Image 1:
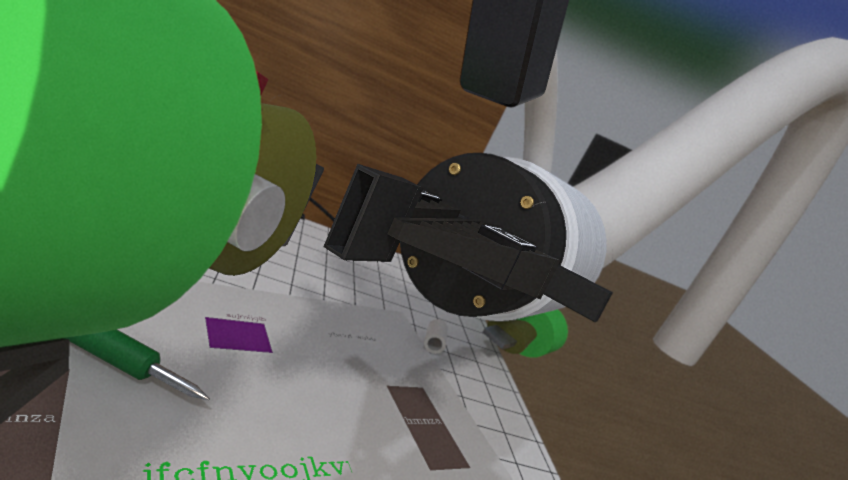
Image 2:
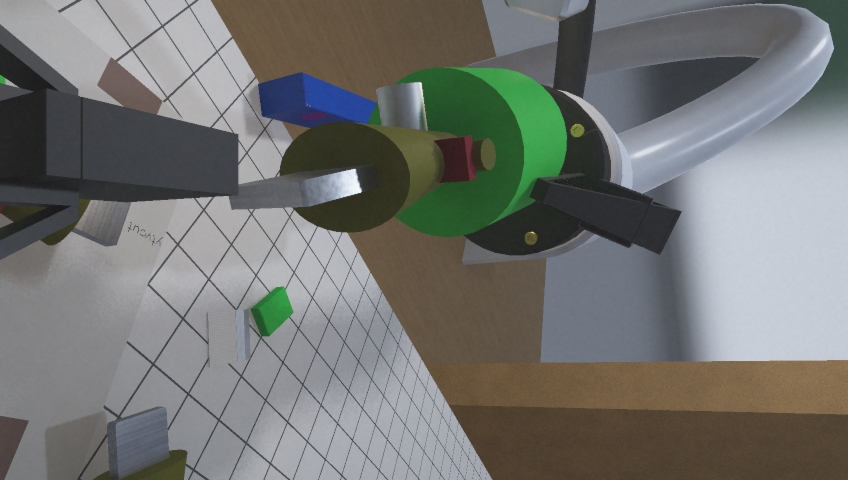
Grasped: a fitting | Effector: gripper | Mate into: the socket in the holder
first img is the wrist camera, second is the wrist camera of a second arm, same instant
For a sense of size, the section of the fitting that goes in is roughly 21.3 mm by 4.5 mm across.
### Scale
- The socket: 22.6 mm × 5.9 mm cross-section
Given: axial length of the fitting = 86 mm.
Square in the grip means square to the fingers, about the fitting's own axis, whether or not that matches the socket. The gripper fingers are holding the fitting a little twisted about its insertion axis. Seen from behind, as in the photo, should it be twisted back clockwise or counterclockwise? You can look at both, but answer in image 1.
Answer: Counterclockwise
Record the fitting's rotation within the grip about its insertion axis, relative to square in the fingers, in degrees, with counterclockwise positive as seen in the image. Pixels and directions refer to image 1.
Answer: -26°
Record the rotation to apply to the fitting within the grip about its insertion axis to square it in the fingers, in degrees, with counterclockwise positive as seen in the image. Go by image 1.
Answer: +26°
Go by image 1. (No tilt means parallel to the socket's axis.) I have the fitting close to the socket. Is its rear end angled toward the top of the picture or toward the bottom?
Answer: Top
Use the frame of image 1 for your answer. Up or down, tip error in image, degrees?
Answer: Down 3°
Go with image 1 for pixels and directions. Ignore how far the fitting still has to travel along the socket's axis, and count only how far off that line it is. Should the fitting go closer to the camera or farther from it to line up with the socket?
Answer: Closer
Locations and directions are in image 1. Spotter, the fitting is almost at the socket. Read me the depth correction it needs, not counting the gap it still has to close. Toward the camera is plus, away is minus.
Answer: +2.5 mm
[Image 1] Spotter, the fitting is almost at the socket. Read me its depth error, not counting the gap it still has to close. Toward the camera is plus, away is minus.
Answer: -2.5 mm
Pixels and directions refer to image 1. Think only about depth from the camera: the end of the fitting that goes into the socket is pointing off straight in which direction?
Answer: Away from the camera
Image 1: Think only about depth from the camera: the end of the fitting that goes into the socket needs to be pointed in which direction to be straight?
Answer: Toward the camera
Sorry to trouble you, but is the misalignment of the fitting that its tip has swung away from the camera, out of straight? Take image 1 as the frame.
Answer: Yes
